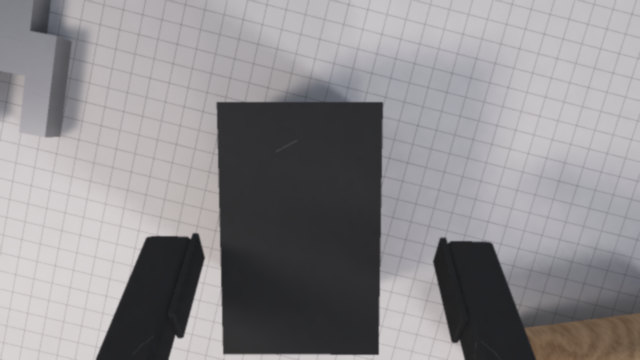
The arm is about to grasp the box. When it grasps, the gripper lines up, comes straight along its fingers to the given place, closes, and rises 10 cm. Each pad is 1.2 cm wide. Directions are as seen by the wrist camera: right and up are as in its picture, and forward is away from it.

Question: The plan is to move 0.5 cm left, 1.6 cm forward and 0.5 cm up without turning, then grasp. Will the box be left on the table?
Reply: No.

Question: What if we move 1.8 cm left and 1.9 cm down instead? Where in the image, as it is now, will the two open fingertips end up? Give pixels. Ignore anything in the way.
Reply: [143, 305] and [377, 309]
